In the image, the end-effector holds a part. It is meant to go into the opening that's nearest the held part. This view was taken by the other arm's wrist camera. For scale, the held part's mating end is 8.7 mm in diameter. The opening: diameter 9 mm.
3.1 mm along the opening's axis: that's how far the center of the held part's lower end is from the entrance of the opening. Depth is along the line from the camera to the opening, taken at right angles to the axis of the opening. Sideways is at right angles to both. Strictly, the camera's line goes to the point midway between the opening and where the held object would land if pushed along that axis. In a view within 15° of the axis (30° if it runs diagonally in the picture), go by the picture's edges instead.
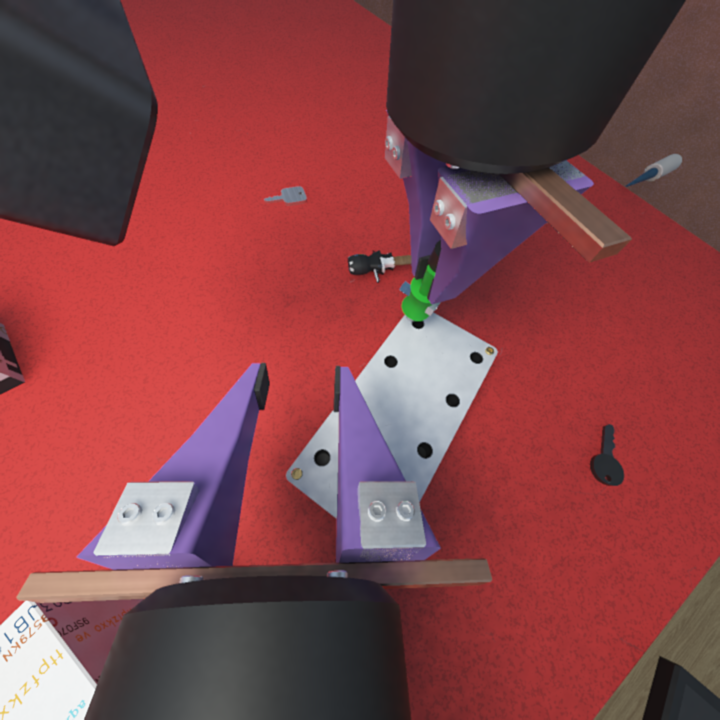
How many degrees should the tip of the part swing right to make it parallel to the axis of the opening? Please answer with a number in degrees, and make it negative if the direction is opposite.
4
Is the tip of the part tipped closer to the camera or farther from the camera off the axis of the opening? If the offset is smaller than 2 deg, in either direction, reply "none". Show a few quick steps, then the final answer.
If it were straight, the part would be seen about 37° from end-on
It's seen about 32° from end-on
Its upper end leans 37 - 32 = 5° closer to the camera, so its tip points farther from the camera
Answer: Farther
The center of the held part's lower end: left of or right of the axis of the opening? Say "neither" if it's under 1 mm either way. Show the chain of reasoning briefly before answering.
Tip at (411, 316), opening at (417, 323)
Gap along the axis ≈ 3.1 mm
Pushed straight in, it lands at (410, 319)
Its miss has a component of 8.7 px left
Scale that way ≈ 1.35 px/mm
Offset = 8.7 / 1.35 = 6.4 mm
Answer: Left
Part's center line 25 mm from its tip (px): (421, 298)
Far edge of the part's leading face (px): (413, 312)
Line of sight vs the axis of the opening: 36 deg
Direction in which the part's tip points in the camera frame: [-0.10, 0.33, 0.94]
